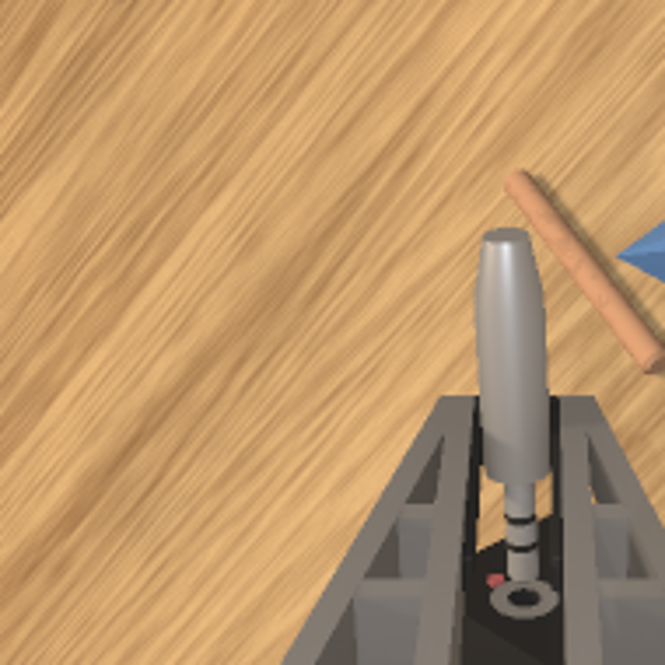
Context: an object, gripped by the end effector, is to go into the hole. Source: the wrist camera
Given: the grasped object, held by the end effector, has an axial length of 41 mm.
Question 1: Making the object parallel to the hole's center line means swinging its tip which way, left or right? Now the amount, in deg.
2° left
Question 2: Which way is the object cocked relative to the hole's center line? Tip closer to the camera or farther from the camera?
closer
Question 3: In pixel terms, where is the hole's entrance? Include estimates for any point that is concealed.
[524, 598]
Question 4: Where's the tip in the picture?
[523, 577]
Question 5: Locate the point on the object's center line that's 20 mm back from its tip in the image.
[515, 420]
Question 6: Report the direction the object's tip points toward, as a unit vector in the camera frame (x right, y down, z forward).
[0.04, 0.90, 0.43]
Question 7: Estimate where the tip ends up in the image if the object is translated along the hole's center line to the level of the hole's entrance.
[523, 594]
